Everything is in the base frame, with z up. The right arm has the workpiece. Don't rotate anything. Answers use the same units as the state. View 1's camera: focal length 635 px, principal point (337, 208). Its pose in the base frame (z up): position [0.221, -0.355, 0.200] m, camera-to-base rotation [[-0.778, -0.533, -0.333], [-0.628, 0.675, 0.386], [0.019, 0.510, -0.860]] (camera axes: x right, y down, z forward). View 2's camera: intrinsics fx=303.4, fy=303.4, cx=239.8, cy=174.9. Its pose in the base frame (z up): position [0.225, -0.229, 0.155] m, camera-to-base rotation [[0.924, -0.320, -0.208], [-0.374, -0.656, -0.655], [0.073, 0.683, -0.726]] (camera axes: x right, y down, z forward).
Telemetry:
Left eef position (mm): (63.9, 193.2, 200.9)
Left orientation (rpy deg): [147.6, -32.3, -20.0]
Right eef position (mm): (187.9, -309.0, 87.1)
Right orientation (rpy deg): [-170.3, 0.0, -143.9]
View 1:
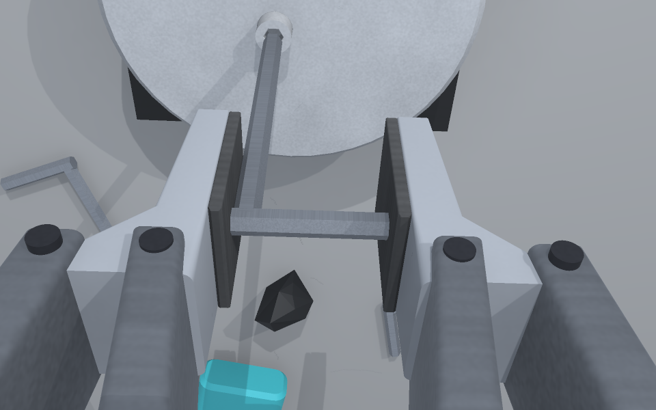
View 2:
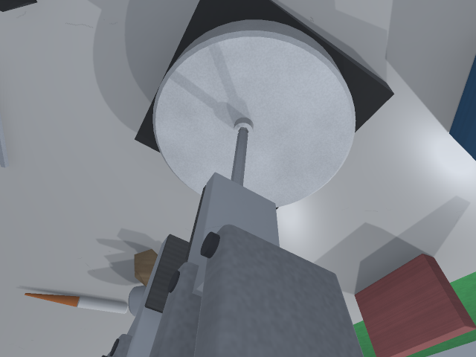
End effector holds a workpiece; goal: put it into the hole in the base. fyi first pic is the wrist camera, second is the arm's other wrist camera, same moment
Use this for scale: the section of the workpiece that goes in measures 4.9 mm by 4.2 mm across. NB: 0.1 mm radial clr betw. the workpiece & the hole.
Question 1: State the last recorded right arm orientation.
[-170.3, 0.0, -143.9]
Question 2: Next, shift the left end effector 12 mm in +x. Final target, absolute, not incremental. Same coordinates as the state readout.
(75.9, 193.2, 200.9)
